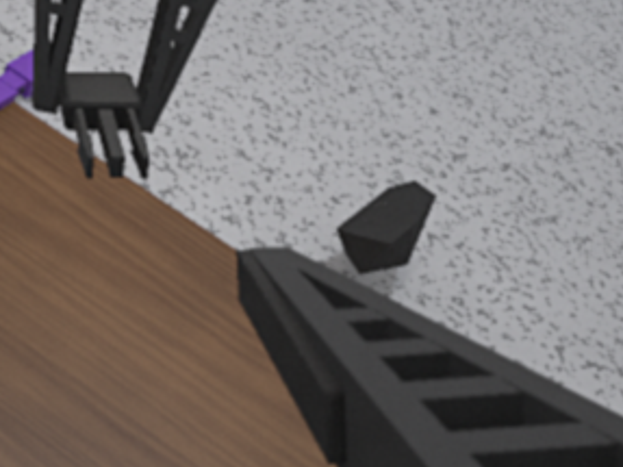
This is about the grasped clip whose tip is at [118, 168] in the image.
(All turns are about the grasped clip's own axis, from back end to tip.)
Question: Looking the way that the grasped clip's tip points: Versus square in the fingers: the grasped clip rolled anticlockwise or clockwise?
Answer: clockwise

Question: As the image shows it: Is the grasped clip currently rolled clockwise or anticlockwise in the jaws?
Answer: anticlockwise
